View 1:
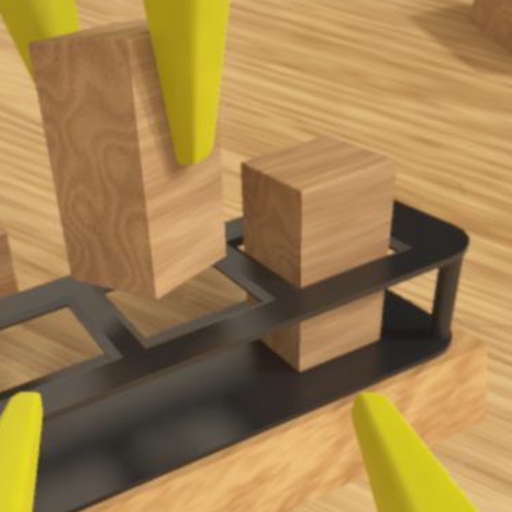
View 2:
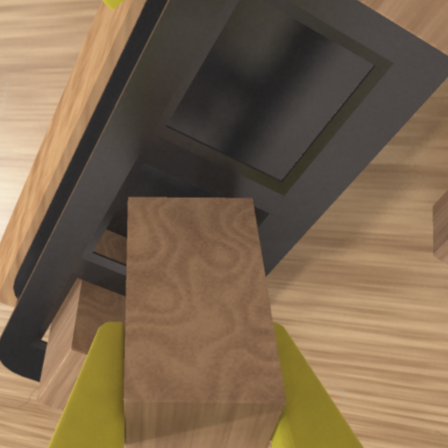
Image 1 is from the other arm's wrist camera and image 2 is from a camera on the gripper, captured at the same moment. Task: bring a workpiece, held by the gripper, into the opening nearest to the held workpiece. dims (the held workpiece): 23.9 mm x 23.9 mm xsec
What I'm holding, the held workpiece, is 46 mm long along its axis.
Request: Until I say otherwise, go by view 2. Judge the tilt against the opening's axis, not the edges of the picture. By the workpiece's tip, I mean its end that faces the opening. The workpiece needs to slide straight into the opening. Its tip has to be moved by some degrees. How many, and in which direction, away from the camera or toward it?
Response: 5 degrees, away from the camera.

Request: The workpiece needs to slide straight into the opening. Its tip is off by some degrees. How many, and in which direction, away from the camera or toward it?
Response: 5 degrees, toward the camera.
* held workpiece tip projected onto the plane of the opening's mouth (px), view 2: (185, 216)
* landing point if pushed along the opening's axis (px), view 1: (153, 302)

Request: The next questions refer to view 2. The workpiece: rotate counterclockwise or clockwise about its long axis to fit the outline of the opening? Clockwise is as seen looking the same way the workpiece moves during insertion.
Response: clockwise

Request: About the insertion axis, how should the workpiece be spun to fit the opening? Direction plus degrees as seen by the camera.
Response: CW 26°
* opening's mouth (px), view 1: (178, 293)
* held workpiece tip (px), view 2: (185, 241)
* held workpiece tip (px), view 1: (148, 268)
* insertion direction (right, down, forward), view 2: [0.06, -0.74, 0.67]
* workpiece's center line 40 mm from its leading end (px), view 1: (124, 64)

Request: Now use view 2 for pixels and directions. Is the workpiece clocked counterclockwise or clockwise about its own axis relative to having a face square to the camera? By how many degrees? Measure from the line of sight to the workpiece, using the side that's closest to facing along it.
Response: clockwise, 7°

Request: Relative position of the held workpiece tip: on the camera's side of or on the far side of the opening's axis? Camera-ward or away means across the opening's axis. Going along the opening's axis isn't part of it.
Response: camera's side

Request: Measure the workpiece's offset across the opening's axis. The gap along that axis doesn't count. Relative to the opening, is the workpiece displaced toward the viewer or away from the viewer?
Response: Toward the viewer
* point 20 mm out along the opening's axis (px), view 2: (169, 299)
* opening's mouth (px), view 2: (170, 236)

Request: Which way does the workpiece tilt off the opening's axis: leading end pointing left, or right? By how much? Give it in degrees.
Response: left, 2°
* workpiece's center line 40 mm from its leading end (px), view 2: (195, 408)
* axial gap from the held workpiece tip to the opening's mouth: 8.5 mm
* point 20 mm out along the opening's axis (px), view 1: (169, 209)

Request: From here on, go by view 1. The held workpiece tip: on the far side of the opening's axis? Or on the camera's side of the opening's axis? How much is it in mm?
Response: camera's side, 2.4 mm

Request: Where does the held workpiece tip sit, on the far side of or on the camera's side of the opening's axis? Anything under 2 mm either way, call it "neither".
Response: camera's side
